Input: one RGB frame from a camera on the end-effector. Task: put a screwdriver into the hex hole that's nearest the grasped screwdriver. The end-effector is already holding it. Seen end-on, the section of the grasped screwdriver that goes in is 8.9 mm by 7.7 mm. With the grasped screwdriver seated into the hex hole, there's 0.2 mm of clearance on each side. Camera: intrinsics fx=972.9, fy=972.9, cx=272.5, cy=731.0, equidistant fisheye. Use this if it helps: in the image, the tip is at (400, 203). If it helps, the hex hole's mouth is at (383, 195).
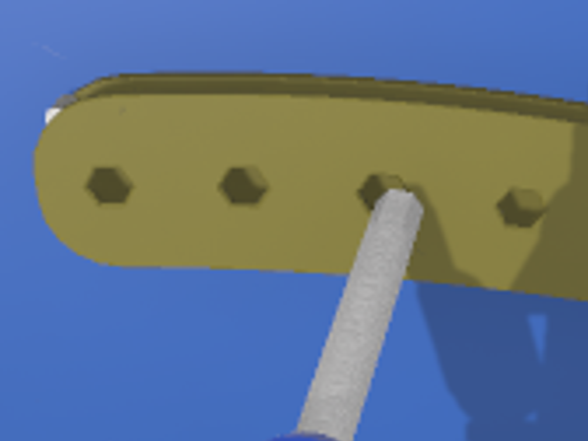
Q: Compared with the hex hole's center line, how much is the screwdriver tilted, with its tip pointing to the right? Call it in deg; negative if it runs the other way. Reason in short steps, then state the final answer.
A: Tip at (400, 203)
50 mm back along its center line: (332, 409)
If it were straight, that would be at (397, 348)
The difference has a component of 64.0 px to the left
At about 6.58 px/mm, that's 64.0 / 6.58 = 9.7 mm
Its tail end leans asin(9.7 / 50) = 11° that way, so its tip points to the right
Final answer: 11
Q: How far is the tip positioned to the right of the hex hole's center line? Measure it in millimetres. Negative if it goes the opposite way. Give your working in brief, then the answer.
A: Tip at (400, 203), hex hole at (383, 195)
Gap along the axis ≈ 2.6 mm
Pushed straight in, it lands at (400, 197)
Its miss has a component of 17.6 px to the right
Scale that way ≈ 5.35 px/mm
Offset = 17.6 / 5.35 = 3.3 mm
Final answer: 3.3
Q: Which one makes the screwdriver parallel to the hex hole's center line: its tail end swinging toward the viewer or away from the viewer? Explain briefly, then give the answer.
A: If it were straight, the screwdriver would be seen about 26° from end-on
It's seen about 44° from end-on
Its tail end leans 44 - 26 = 18° away from the viewer, so its tip points toward the viewer
Final answer: Toward
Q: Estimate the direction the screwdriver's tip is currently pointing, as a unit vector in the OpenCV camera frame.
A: [0.28, -0.93, 0.24]
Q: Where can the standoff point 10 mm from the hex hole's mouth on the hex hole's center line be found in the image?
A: (382, 218)
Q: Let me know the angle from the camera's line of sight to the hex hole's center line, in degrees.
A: 25°
